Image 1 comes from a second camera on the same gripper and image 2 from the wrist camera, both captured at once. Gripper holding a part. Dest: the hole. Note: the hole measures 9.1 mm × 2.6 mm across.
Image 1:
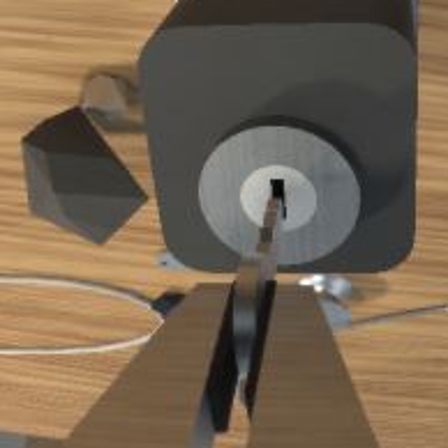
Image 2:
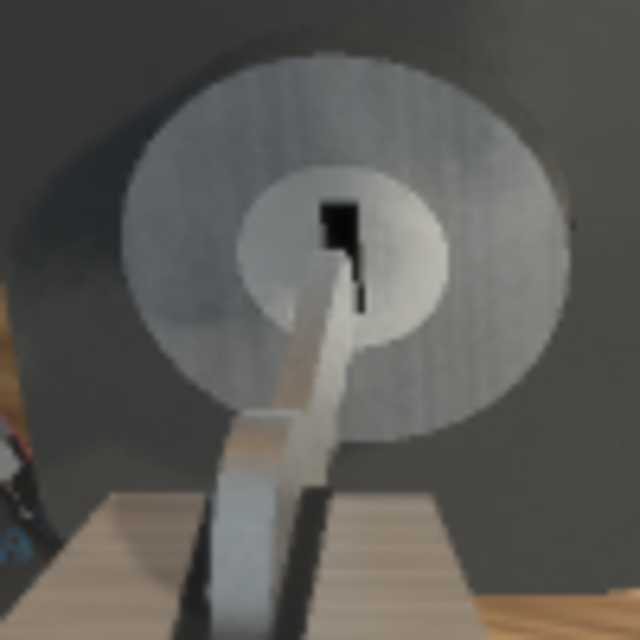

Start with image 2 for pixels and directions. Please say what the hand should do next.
It's lined up and straight, so slide it straight in.
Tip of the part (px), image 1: (276, 207)
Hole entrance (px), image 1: (278, 199)
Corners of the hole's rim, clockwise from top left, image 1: (270, 178), (283, 178), (286, 218), (273, 218)
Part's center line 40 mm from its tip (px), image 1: (248, 349)
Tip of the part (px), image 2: (337, 282)
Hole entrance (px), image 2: (342, 258)
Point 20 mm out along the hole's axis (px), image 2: (306, 426)
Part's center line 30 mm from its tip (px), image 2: (276, 558)
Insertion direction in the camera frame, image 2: [0.00, -0.52, 0.86]
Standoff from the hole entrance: 3.1 mm
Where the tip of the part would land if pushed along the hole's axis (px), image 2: (342, 258)
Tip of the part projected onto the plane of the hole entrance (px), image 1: (278, 199)
